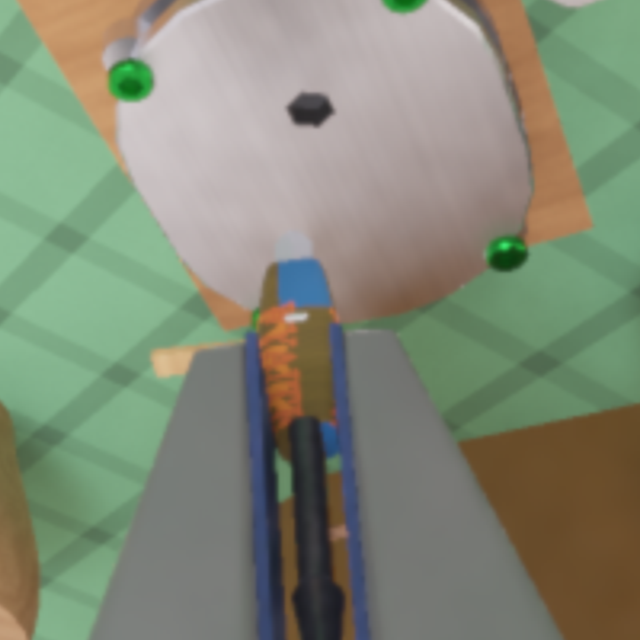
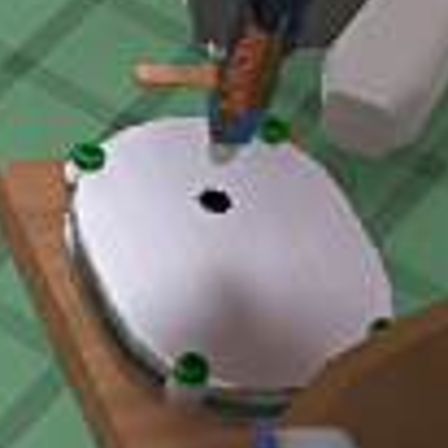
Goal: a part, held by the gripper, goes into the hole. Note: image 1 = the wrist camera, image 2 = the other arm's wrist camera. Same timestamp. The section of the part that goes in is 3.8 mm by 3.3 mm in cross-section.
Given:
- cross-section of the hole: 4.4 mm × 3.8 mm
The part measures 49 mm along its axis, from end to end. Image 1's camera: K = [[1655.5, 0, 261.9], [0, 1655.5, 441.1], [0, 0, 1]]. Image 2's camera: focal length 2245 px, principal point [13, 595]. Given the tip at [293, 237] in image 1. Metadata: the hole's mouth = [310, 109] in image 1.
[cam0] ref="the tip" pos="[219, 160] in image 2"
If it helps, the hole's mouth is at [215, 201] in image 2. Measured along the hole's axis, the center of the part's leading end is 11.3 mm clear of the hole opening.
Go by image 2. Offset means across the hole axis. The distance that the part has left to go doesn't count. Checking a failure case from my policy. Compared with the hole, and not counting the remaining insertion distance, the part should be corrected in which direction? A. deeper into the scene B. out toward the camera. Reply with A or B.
A
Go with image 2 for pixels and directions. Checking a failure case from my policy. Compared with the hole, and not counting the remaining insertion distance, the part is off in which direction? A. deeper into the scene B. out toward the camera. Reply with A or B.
B
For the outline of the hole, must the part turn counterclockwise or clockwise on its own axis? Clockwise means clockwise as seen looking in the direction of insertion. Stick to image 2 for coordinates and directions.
Counterclockwise
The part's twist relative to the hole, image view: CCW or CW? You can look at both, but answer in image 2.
CW
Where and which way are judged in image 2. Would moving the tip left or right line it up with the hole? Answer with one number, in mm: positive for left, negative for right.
-1.0
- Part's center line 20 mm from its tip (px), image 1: [305, 415]
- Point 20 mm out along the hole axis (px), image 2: [252, 79]
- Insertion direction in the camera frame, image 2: [-0.14, 0.57, 0.81]
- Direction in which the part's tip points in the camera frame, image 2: [-0.14, 0.57, 0.81]
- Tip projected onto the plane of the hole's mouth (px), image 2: [199, 227]
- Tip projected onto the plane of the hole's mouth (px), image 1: [286, 149]
